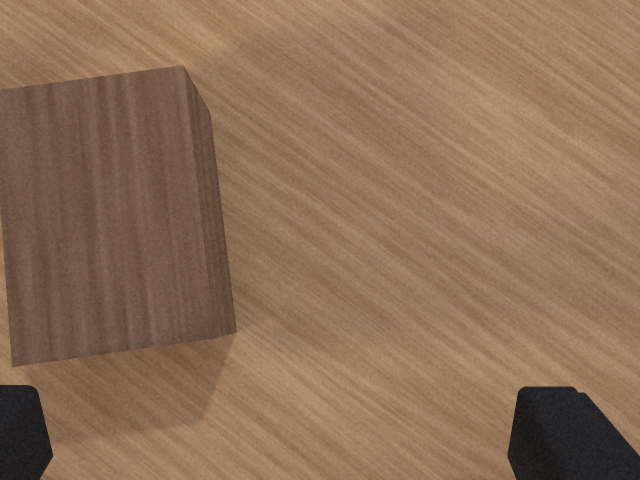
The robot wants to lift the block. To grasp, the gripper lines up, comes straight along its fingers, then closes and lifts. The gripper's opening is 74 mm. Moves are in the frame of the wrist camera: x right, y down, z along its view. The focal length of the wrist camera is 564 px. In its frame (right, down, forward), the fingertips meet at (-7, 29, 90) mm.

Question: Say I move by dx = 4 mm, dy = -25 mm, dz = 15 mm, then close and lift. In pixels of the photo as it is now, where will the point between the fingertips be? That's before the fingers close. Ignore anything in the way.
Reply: (305, 263)

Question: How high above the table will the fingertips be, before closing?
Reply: 12 mm

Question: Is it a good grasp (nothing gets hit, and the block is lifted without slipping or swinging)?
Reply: No.
